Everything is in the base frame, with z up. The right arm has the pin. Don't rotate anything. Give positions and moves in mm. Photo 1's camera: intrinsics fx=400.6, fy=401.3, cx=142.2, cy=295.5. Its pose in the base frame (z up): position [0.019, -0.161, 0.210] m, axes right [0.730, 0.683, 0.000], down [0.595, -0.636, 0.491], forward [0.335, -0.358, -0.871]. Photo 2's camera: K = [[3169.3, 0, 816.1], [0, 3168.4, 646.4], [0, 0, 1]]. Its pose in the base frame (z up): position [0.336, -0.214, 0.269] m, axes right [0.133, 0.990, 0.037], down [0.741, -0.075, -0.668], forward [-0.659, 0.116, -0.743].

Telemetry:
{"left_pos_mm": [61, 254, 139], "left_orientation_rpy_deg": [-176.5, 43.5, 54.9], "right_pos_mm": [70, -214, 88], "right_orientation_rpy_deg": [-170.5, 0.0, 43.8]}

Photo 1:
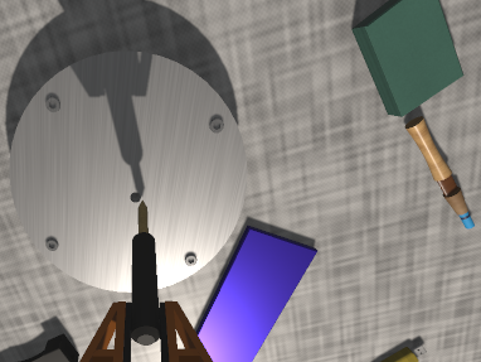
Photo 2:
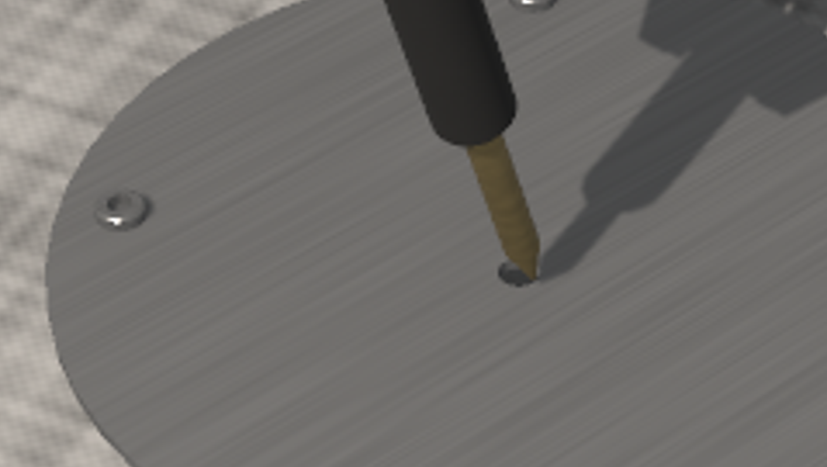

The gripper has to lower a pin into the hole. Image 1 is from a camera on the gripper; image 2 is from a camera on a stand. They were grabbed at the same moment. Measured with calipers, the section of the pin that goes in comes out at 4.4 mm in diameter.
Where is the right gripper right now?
[70, -214, 88]
